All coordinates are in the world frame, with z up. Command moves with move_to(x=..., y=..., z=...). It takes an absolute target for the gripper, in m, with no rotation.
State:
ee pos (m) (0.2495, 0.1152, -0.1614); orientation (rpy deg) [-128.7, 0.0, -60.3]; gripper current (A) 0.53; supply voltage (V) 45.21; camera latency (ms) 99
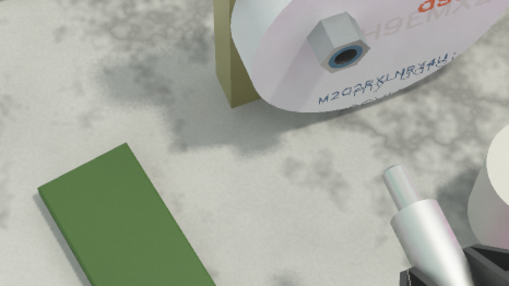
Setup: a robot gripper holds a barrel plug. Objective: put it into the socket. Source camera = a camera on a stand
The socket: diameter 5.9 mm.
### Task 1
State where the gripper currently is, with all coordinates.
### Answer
(0.2495, 0.1152, -0.1614)
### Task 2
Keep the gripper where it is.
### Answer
move_to(x=0.2495, y=0.1152, z=-0.1614)
